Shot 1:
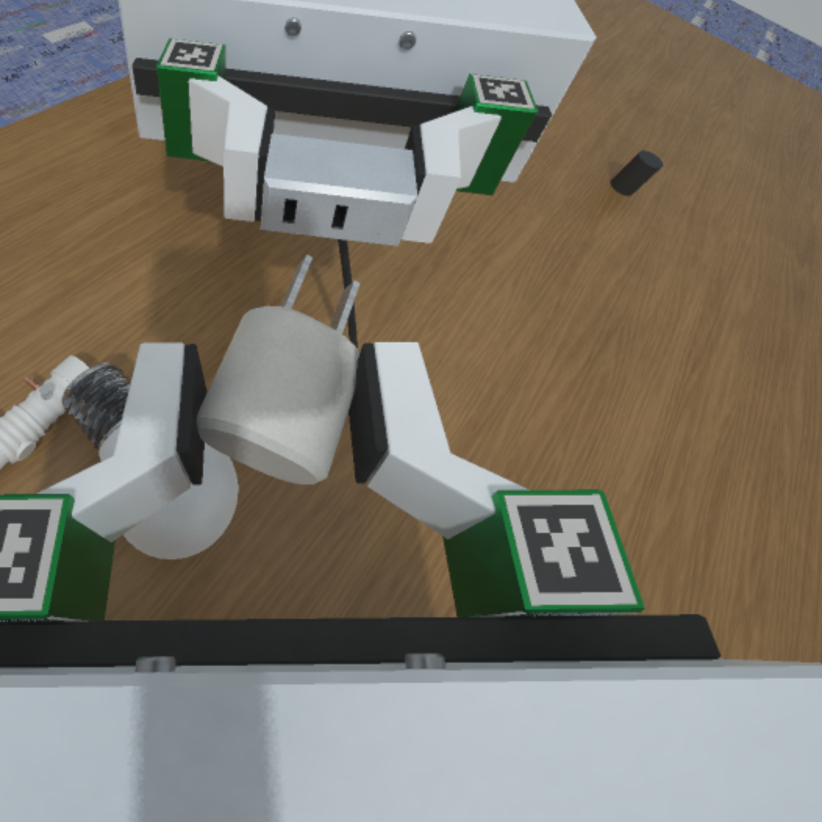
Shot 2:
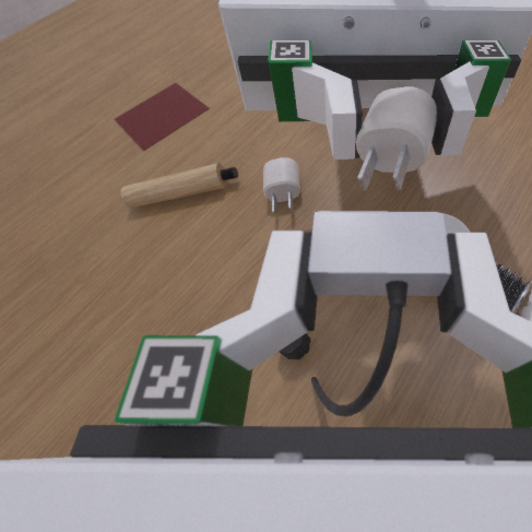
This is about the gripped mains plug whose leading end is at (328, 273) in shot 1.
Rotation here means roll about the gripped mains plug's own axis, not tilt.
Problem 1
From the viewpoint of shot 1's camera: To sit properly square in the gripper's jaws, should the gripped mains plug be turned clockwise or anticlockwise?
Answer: Anticlockwise
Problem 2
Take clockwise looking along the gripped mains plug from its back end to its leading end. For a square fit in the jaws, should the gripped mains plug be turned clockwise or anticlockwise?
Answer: Anticlockwise
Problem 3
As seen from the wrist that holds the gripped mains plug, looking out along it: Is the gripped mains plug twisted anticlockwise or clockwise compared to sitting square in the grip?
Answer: Clockwise
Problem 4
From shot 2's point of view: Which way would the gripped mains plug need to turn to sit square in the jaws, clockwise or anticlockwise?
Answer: Clockwise
